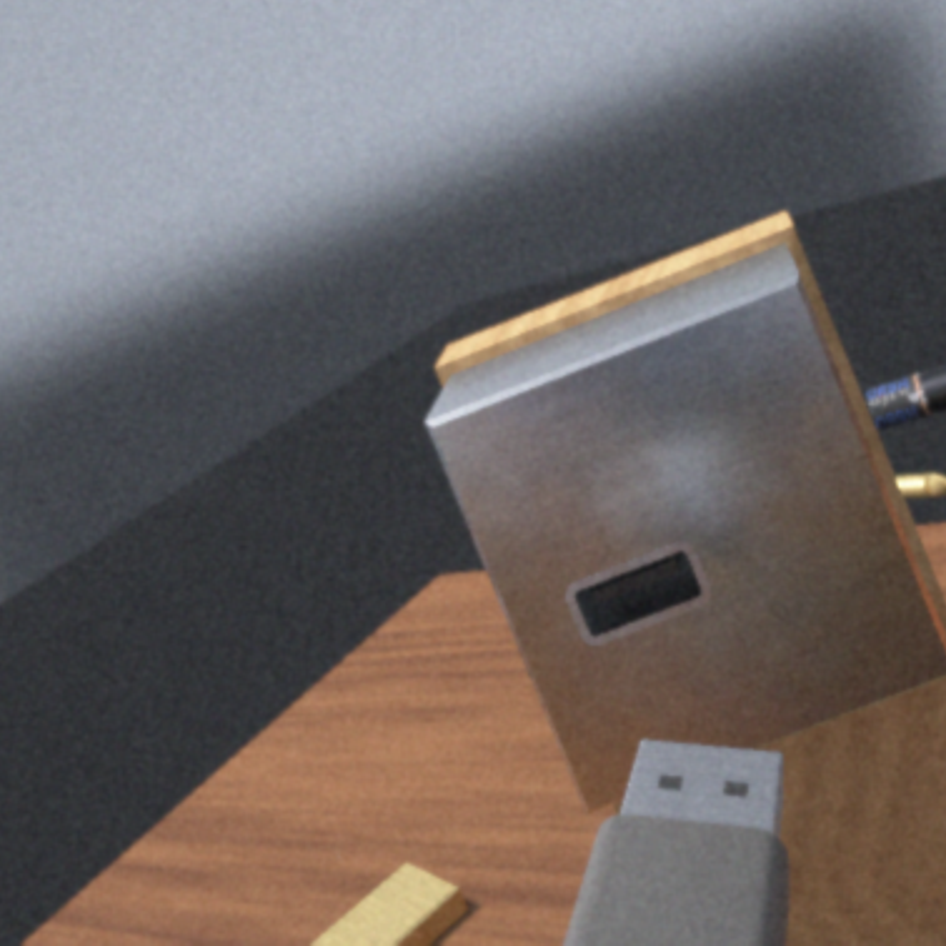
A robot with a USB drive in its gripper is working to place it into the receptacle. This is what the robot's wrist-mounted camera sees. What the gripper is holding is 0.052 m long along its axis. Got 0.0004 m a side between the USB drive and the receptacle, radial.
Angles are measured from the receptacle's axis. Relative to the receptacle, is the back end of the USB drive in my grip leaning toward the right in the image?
No
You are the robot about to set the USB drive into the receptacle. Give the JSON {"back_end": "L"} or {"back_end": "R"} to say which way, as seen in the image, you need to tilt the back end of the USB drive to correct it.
{"back_end": "R"}
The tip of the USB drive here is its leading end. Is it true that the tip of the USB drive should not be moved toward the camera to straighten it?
Yes
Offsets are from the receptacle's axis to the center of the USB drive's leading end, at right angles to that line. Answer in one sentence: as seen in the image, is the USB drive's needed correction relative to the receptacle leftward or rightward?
Its needed correction is leftward.
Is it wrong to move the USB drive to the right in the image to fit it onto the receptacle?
Yes
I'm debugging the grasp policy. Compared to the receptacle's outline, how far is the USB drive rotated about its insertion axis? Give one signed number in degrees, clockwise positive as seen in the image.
21°
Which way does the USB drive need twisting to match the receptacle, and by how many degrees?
Counterclockwise, 21°
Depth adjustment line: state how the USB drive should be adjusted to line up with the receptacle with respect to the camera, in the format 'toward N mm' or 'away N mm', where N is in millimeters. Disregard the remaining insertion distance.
toward 2 mm
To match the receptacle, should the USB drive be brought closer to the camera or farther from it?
Closer
